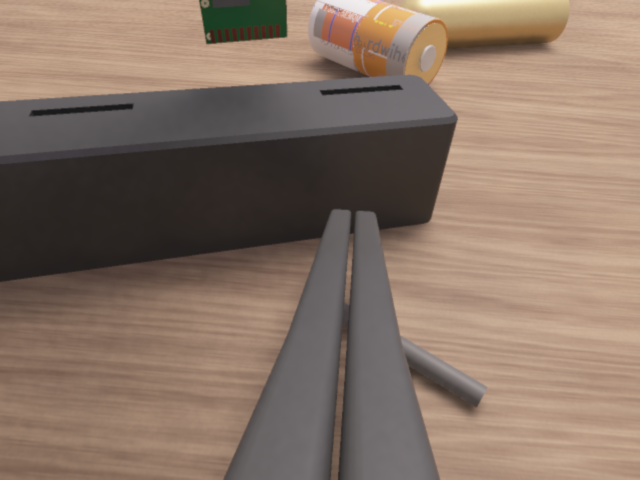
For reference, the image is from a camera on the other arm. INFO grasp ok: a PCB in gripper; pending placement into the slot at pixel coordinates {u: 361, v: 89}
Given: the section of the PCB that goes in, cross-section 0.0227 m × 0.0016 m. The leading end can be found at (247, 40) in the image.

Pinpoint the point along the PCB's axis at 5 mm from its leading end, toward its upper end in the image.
(245, 21)
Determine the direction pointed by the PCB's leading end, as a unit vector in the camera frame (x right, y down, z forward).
[-0.03, 0.65, 0.76]
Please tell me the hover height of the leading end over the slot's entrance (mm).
10.8
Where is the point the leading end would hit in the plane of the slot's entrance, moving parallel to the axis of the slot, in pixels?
(249, 77)
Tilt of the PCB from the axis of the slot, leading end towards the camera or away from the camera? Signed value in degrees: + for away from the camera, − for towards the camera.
7
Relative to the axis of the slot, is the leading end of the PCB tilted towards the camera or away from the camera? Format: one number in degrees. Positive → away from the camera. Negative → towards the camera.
7
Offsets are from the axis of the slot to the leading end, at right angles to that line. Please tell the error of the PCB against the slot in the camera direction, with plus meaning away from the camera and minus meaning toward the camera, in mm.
+6.2 mm
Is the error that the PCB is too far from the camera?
Yes
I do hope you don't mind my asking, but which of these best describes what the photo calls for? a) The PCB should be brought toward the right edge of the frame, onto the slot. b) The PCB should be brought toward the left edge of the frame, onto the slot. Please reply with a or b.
a
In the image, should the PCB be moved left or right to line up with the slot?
Right
